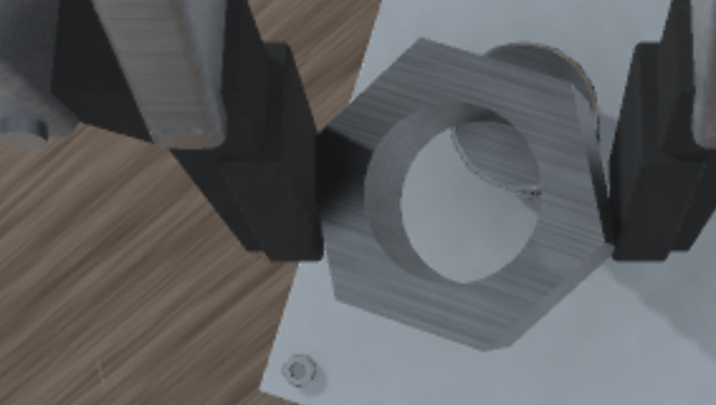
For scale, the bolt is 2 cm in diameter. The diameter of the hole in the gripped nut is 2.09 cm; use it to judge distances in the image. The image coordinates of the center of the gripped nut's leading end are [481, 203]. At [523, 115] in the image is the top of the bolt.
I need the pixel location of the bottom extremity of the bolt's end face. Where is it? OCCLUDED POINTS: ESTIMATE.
[523, 185]
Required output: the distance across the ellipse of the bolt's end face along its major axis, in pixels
140 px
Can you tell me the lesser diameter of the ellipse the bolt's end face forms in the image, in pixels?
138 px
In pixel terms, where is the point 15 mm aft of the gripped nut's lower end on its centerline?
[455, 194]
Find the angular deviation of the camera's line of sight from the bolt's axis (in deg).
5 deg
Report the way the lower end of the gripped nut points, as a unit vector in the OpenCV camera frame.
[0.19, 0.04, 0.98]
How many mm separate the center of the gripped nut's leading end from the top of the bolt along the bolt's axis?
Unclear from nearly end-on: roughly 0 to 15 mm. A side view would help.
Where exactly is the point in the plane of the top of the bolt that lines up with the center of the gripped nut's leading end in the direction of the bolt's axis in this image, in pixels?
[484, 203]
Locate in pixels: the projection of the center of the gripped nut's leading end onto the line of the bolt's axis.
[521, 113]
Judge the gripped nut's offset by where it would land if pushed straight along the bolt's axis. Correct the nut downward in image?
No
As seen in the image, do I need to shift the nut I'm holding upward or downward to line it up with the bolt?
upward
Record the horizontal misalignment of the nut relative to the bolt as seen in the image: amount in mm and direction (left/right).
5.1 mm left
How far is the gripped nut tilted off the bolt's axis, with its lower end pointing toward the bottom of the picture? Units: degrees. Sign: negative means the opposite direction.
3
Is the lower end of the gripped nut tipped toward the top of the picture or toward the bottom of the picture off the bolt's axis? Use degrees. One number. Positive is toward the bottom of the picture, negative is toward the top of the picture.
3
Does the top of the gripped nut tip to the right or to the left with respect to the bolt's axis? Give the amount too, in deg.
left, 7 deg
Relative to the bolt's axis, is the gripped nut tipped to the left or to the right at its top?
left
